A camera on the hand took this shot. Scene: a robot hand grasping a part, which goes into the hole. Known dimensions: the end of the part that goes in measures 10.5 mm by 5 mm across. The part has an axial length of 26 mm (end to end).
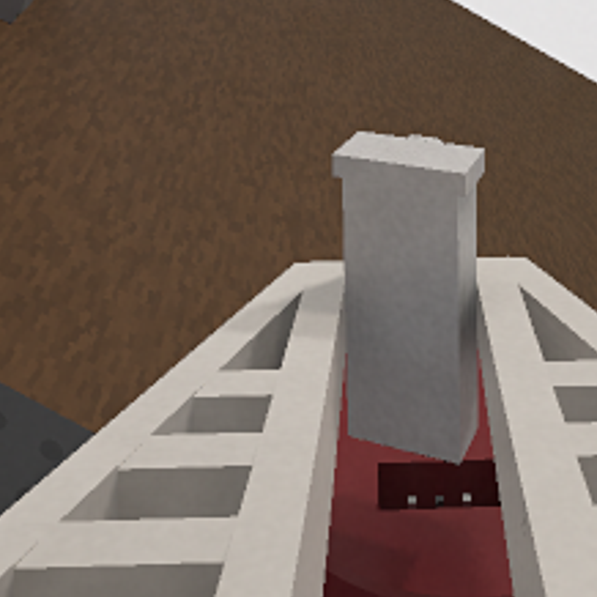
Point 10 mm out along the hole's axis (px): (436, 384)

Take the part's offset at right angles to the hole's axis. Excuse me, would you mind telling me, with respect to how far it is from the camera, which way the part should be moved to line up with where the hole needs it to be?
Farther from the camera

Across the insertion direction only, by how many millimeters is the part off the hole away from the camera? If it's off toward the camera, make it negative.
-1.2 mm
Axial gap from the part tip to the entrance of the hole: 6.1 mm
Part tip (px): (413, 434)
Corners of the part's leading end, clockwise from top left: (370, 404), (477, 430), (460, 467), (347, 438)

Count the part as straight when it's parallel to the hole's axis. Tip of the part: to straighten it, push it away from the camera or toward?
Away

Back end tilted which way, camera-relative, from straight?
Away from the camera.

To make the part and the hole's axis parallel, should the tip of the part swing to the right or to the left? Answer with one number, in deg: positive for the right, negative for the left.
1

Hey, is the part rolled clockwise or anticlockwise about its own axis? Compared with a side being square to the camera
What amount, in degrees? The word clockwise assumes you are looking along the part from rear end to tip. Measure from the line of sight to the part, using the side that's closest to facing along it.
Clockwise, 22 degrees
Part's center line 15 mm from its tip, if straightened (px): (407, 278)
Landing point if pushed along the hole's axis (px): (415, 495)

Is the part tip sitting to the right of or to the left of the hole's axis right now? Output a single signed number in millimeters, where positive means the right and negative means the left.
-2.2

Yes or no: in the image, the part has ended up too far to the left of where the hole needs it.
Yes
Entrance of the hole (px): (438, 484)

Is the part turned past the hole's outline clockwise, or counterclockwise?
clockwise

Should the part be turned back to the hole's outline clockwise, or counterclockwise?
counterclockwise

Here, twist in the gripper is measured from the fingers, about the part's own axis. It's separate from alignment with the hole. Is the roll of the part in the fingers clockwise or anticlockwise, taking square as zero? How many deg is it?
Clockwise, 22 degrees
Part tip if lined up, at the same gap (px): (437, 424)
